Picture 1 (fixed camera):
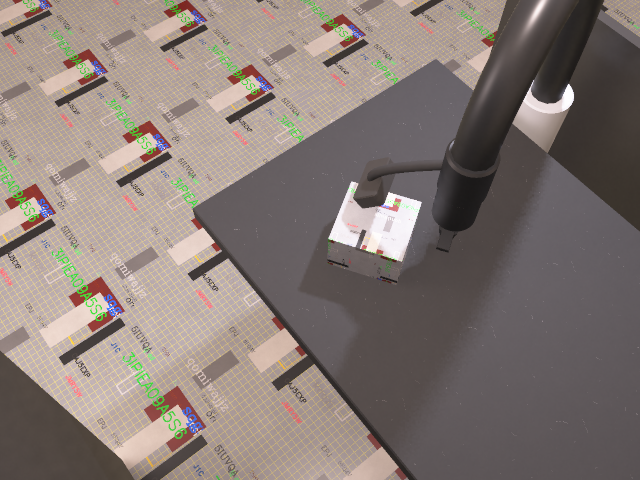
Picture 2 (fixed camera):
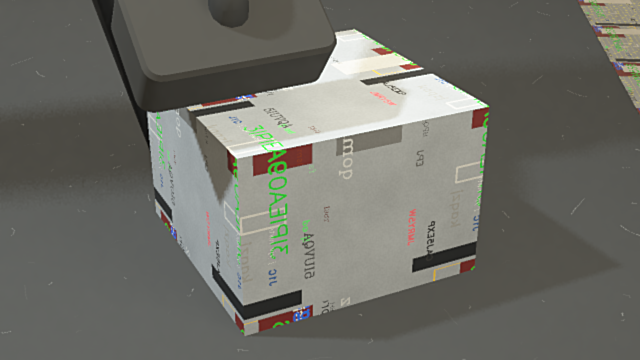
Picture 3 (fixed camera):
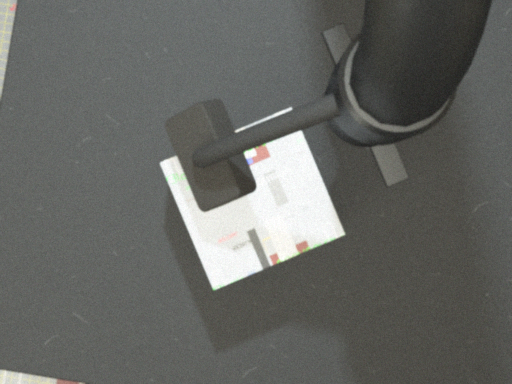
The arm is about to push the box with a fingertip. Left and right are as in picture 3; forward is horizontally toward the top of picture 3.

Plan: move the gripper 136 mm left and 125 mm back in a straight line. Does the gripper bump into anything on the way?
Yes
